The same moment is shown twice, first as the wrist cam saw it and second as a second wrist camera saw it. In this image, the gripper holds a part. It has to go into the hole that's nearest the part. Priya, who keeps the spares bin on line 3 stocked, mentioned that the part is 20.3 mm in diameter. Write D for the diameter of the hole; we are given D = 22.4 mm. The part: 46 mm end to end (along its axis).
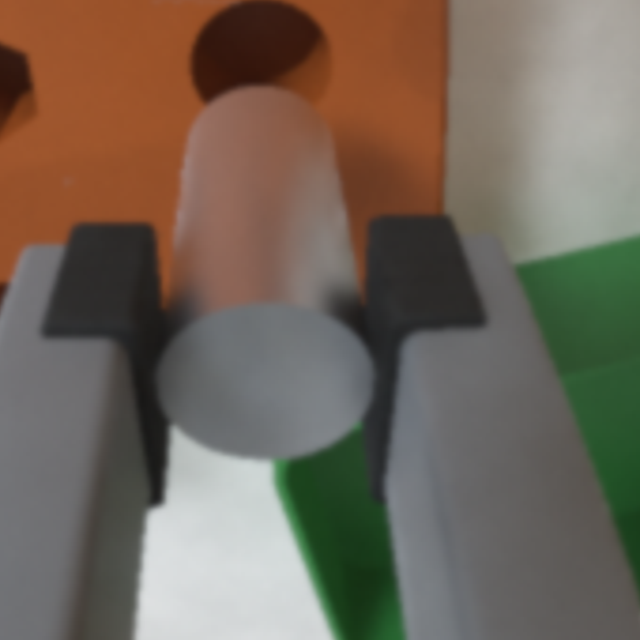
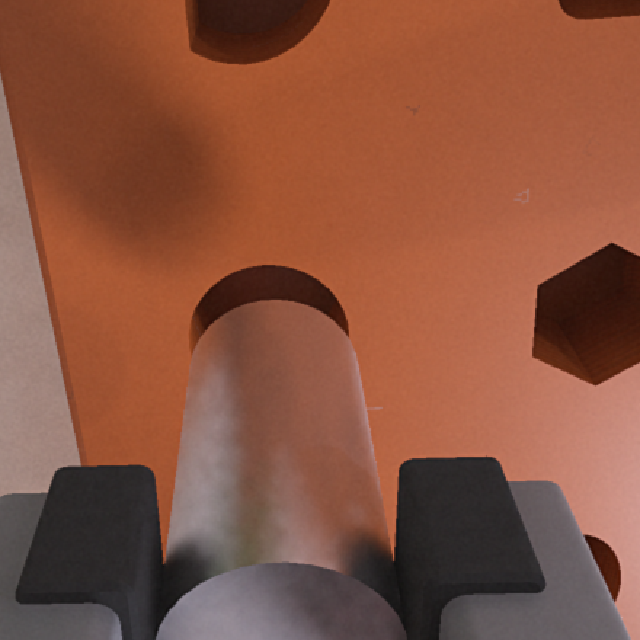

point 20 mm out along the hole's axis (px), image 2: (270, 413)
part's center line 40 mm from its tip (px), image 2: (279, 606)
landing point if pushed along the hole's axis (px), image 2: (272, 308)
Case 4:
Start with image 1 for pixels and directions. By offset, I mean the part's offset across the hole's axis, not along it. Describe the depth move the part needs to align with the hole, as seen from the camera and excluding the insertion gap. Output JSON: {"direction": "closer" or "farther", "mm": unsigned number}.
{"direction": "closer", "mm": 5}
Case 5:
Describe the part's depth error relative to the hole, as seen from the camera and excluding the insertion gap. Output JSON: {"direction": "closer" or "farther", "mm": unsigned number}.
{"direction": "farther", "mm": 5}
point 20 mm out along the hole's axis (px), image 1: (263, 122)
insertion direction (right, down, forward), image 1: [0.00, -0.51, 0.86]
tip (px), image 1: (259, 153)
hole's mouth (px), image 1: (261, 66)
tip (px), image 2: (274, 377)
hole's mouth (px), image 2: (268, 340)
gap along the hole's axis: 20 mm
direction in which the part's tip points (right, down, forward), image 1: [0.00, -0.50, 0.87]
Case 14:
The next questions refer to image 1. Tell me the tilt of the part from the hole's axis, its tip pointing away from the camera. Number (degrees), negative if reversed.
0.5
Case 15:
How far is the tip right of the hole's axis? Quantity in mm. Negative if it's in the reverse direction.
-1
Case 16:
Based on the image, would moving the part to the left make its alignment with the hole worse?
Yes
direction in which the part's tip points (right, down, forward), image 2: [0.00, -0.52, 0.85]
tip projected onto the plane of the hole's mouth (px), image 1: (258, 94)
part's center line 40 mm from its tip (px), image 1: (264, 343)
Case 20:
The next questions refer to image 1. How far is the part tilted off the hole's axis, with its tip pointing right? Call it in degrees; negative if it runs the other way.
0.0
